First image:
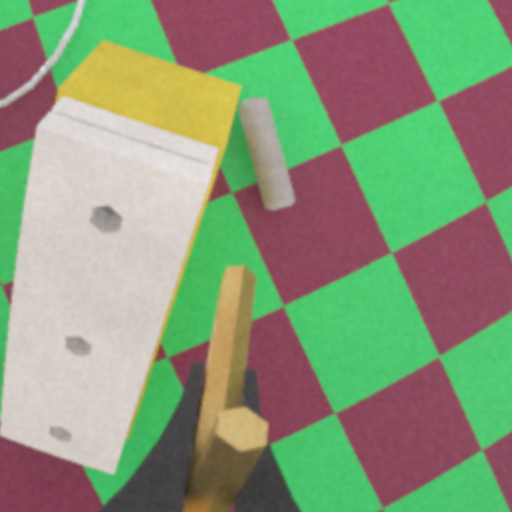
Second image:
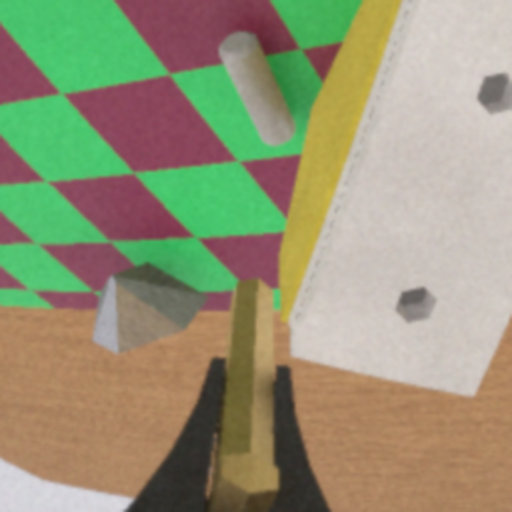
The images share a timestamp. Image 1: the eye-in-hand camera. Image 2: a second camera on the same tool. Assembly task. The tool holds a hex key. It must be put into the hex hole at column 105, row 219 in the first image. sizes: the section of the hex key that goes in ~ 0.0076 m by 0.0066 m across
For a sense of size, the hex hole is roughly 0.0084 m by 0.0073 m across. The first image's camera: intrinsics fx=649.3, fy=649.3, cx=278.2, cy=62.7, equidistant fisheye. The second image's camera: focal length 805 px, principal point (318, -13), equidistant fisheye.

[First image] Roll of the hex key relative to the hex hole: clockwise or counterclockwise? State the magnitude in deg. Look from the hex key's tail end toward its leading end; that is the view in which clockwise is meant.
counterclockwise, 1 deg
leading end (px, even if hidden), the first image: (239, 276)
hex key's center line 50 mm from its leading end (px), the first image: (210, 469)
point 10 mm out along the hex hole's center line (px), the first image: (93, 245)
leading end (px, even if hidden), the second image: (252, 294)
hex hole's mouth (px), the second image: (415, 305)
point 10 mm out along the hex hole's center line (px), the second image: (424, 329)
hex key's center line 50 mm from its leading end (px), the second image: (242, 467)
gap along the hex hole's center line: 8.3 mm
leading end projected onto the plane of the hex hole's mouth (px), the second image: (253, 275)
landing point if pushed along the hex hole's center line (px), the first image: (242, 253)
